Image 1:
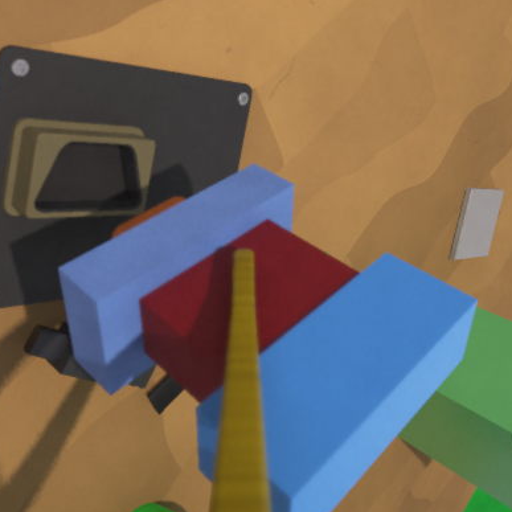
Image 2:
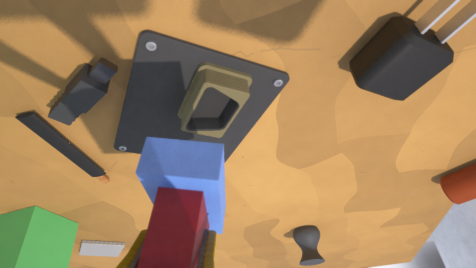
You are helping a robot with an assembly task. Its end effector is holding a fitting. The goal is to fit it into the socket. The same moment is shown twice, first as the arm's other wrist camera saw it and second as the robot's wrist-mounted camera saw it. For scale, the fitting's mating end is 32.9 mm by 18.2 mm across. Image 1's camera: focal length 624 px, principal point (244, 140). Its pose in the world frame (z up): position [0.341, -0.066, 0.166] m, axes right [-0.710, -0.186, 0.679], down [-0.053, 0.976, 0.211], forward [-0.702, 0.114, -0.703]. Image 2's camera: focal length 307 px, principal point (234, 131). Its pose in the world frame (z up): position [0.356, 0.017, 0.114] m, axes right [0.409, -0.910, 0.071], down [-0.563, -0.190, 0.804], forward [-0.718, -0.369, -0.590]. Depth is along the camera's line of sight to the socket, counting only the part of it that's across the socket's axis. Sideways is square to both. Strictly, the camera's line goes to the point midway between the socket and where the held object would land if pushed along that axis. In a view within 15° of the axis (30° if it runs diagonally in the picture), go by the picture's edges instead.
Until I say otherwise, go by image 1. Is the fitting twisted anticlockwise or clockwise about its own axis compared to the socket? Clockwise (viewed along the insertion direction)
Anticlockwise
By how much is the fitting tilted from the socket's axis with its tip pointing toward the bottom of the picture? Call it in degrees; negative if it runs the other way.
-5
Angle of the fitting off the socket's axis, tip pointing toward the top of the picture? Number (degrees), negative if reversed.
+5
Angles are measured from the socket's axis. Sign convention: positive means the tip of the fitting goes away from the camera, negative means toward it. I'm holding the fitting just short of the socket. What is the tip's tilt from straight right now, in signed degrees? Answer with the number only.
-8
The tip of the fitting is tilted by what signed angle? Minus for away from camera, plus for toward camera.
+8°
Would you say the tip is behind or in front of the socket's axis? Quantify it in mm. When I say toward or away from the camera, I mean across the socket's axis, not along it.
Behind, 4.1 mm
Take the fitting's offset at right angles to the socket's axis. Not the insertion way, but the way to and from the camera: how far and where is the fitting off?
4.1 mm too far from the camera
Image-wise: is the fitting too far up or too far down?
Too far down
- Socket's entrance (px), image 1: (95, 177)
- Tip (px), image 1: (149, 238)
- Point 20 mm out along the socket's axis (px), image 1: (135, 196)
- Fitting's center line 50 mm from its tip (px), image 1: (300, 347)
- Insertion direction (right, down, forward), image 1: [-0.68, -0.21, 0.70]
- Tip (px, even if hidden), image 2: (196, 159)
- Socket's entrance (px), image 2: (213, 113)
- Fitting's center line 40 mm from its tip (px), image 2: (178, 255)
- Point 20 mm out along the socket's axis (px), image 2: (214, 147)
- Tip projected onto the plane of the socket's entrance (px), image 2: (196, 111)
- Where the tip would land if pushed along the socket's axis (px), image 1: (93, 206)
